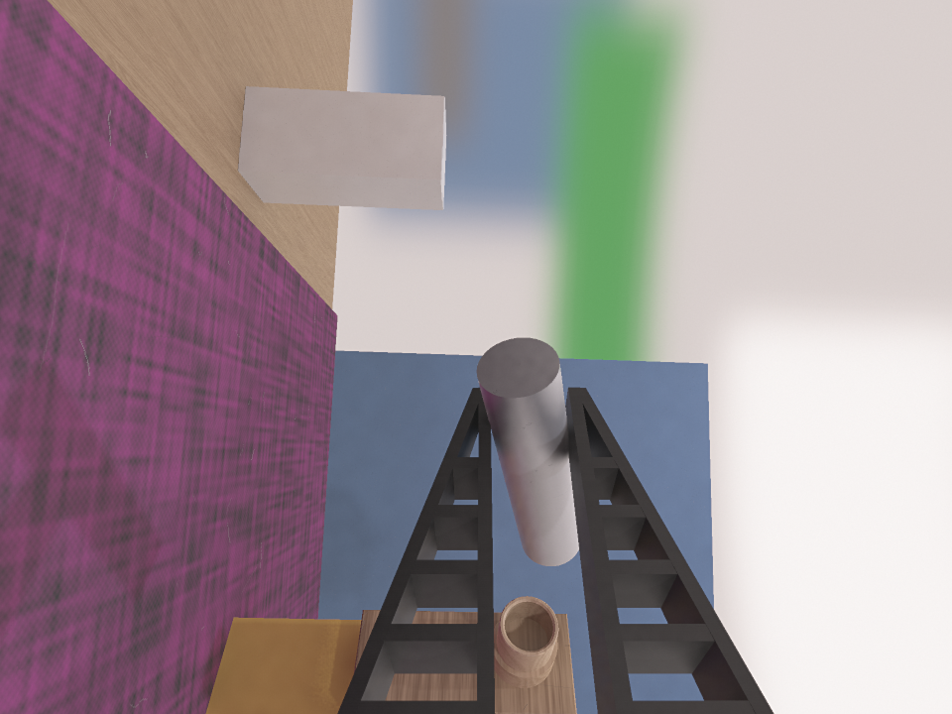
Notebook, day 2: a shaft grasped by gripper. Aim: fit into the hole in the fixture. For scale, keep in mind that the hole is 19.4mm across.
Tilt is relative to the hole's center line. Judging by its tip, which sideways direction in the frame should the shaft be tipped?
Left

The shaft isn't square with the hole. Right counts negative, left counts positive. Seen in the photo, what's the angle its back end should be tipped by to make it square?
-12°

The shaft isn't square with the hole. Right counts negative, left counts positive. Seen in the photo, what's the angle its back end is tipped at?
12°
